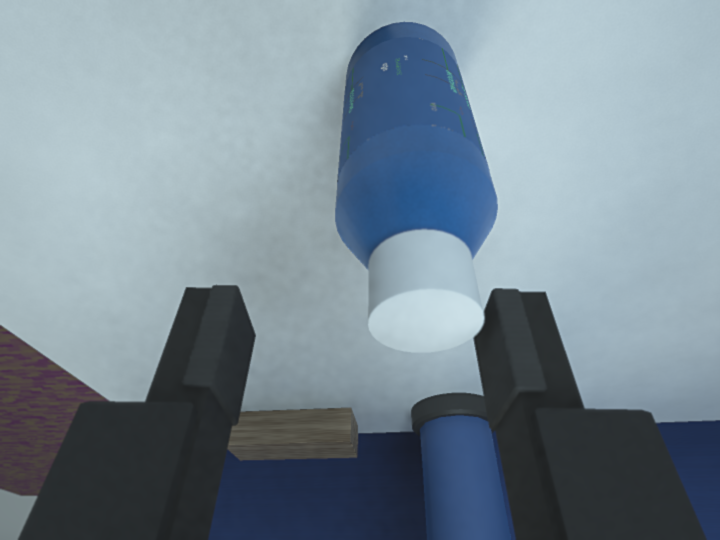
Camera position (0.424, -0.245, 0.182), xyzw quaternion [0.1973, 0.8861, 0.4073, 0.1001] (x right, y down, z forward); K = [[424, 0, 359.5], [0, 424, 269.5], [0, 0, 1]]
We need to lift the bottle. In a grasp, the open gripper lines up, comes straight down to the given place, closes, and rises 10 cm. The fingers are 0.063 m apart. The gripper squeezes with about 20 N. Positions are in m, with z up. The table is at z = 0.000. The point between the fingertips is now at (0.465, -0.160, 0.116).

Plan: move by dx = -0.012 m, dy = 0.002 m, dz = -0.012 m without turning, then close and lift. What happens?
It's held firmly, and lifts cleanly.

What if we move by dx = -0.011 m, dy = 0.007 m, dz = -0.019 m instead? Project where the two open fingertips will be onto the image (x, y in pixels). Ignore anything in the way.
(303, 261) and (512, 263)

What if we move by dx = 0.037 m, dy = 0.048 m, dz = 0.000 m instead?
(246, 401) and (413, 403)

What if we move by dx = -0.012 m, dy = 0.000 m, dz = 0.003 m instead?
(284, 310) and (530, 314)

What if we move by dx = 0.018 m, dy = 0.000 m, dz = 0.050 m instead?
(136, 526) and (437, 532)

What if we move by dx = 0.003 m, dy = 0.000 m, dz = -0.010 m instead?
(247, 285) and (466, 288)

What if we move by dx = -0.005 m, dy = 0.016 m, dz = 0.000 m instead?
(296, 336) and (512, 339)

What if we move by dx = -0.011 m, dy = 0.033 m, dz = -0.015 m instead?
(341, 319) and (528, 321)

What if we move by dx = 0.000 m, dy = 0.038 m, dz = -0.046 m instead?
(327, 266) and (484, 268)
